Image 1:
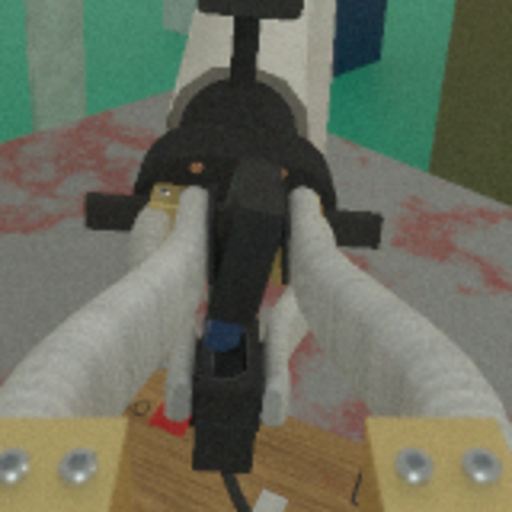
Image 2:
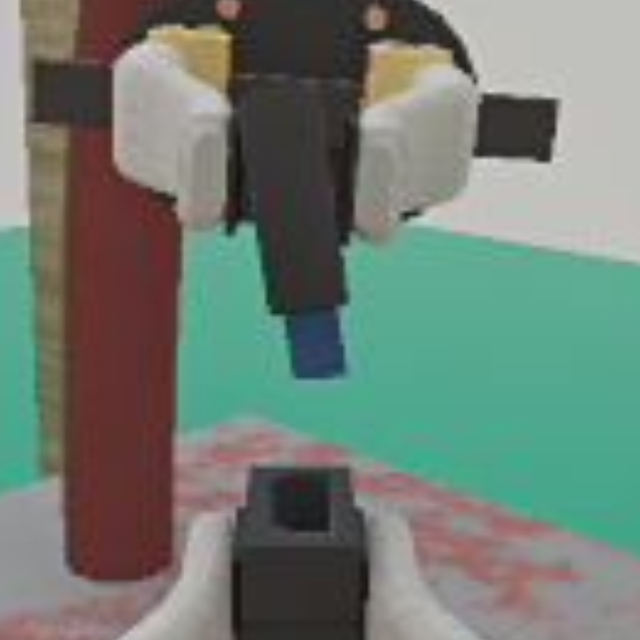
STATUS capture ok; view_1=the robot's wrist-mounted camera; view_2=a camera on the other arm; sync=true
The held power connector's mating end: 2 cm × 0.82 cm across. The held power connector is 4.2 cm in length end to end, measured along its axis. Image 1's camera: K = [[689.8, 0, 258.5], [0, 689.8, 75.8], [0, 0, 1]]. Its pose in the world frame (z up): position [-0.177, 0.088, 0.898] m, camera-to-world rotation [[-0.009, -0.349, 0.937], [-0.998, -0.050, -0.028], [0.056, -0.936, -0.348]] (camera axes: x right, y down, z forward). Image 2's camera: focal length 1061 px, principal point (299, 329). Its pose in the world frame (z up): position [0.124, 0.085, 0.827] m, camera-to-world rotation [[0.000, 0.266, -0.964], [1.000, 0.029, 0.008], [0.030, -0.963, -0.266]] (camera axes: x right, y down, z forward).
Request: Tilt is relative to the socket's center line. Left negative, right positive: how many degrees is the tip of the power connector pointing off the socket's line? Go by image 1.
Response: -8.6°
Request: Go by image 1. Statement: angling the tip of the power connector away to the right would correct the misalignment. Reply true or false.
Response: true
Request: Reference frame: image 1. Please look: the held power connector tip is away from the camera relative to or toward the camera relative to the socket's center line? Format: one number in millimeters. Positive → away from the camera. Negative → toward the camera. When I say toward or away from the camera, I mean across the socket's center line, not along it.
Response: -10.7
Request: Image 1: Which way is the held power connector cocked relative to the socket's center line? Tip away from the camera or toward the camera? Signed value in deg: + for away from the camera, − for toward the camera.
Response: +3.5
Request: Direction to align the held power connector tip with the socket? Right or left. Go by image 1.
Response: Right
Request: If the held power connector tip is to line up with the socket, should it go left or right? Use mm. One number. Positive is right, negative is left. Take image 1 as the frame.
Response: +2.7
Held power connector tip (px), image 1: (222, 321)
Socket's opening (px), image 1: (230, 350)
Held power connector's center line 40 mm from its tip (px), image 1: (259, 192)
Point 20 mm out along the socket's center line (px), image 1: (235, 290)
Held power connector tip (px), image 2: (319, 363)
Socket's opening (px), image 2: (299, 501)
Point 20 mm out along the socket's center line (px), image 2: (299, 375)
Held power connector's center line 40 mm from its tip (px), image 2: (280, 103)
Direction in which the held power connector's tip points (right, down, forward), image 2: [0.15, 0.97, 0.20]
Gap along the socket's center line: 18.4 mm
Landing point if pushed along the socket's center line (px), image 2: (318, 473)
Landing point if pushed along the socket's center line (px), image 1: (218, 378)
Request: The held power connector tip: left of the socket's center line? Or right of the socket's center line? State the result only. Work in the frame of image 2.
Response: Right
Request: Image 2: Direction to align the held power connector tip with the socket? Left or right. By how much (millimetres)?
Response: Left, 2.9 mm
